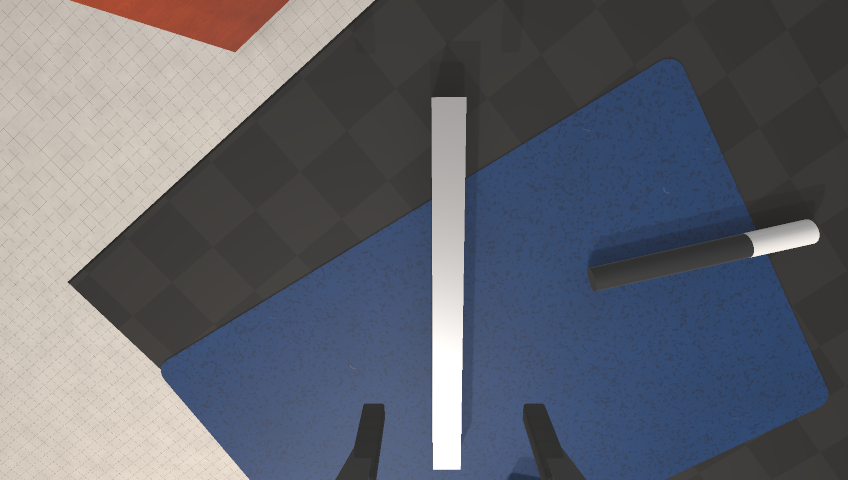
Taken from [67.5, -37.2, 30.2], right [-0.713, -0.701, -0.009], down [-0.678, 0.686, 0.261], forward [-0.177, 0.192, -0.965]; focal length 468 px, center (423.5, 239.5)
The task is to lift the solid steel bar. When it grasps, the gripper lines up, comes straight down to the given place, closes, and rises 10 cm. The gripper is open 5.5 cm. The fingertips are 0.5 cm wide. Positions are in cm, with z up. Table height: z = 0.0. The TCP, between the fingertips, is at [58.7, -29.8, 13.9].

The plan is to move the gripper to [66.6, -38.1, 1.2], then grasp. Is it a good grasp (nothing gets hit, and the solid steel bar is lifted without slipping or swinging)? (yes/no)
no

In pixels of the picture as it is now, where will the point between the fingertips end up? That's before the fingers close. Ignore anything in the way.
[448, 113]

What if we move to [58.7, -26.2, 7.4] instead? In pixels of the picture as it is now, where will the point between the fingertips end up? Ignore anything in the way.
[400, 379]

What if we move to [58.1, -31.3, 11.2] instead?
[483, 361]

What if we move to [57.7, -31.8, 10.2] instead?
[496, 349]

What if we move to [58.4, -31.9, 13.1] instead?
[493, 371]

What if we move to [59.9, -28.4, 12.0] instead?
[408, 386]

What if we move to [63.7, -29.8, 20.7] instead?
[322, 460]

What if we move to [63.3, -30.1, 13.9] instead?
[374, 331]

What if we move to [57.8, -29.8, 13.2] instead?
[467, 413]
